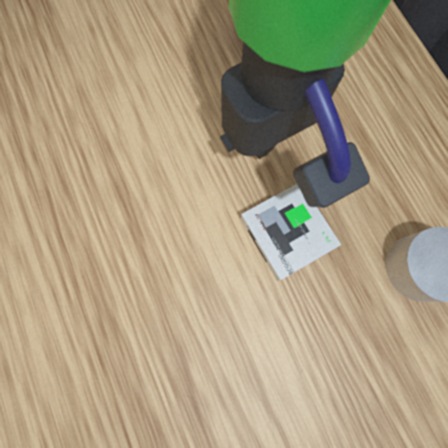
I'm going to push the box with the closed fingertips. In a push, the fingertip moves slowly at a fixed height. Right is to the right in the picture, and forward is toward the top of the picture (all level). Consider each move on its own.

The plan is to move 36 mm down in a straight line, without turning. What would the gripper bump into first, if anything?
The table

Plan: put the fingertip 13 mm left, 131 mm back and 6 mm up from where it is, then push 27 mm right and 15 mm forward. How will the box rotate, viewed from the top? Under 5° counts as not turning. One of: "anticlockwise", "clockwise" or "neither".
anticlockwise

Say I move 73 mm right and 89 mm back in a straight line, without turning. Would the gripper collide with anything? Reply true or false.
true
